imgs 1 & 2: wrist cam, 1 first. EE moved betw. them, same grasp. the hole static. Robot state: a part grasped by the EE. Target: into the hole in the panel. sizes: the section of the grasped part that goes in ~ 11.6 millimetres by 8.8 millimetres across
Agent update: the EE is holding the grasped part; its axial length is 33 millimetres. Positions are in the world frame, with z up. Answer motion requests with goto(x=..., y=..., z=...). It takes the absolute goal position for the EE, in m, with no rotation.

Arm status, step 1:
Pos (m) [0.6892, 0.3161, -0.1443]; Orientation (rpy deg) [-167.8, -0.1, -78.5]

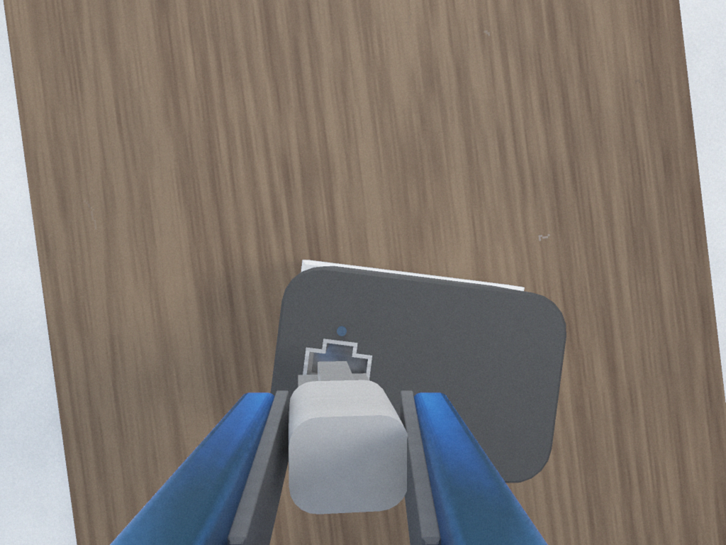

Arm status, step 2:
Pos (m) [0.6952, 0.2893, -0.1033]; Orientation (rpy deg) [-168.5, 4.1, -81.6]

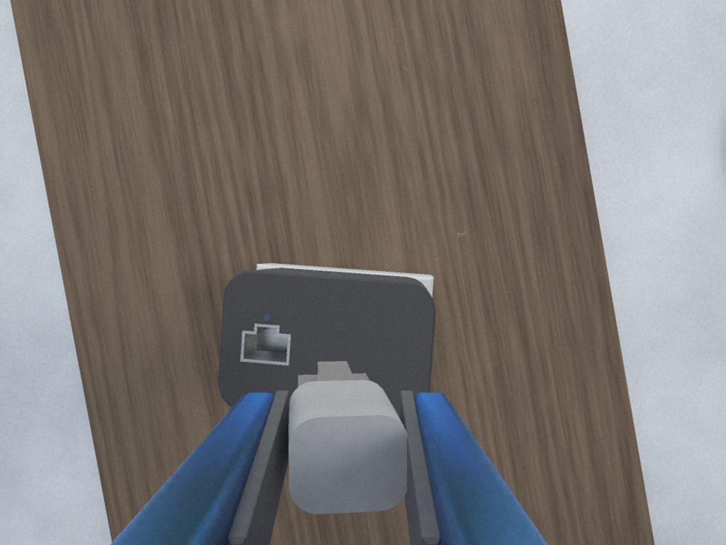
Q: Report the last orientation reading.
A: [-168.5, 4.1, -81.6]
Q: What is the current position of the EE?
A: [0.6952, 0.2893, -0.1033]
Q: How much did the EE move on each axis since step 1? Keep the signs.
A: [0.0060, -0.0268, 0.0410]
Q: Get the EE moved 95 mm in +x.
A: goto(x=0.7902, y=0.2893, z=-0.1033)
